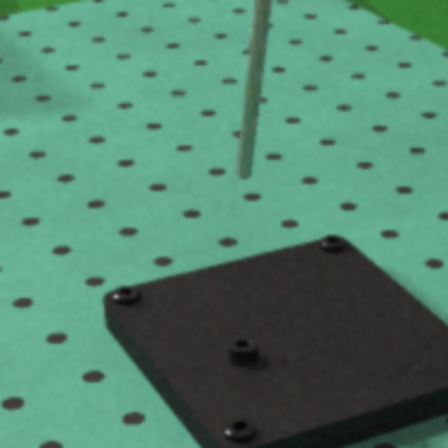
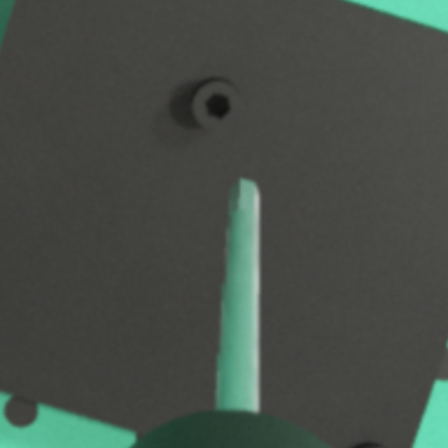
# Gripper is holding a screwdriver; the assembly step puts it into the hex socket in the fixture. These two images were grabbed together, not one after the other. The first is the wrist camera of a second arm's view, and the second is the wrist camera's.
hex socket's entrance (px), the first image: (243, 343)
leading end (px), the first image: (243, 176)
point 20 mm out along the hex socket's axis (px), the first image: (240, 265)
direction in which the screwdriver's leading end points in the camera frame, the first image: [-0.14, 0.80, 0.59]
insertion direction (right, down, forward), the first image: [-0.01, 0.79, 0.62]
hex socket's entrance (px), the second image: (217, 106)
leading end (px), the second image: (244, 191)
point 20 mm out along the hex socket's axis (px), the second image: (224, 134)
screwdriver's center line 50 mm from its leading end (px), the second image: (236, 404)
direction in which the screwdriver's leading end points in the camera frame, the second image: [0.06, -0.20, 0.98]
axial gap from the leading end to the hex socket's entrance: 0.040 m
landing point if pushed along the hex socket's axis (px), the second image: (226, 124)
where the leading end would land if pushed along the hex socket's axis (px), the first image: (247, 337)
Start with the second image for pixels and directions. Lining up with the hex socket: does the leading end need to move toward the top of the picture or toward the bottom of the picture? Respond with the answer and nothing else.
up
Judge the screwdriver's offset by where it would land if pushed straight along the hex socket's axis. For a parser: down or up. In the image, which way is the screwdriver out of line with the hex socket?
down
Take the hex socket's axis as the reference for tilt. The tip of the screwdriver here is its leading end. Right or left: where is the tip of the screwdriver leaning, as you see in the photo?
right
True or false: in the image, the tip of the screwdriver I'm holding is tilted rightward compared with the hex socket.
True
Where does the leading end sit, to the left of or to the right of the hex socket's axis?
right
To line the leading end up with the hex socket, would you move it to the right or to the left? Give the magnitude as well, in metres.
left, 0.001 m
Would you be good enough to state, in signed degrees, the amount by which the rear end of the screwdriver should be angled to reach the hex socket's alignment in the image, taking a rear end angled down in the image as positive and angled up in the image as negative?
-6°
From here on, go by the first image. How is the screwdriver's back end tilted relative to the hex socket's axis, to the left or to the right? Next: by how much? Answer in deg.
right, 8°
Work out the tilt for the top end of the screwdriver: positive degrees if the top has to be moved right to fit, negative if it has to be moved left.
-8°
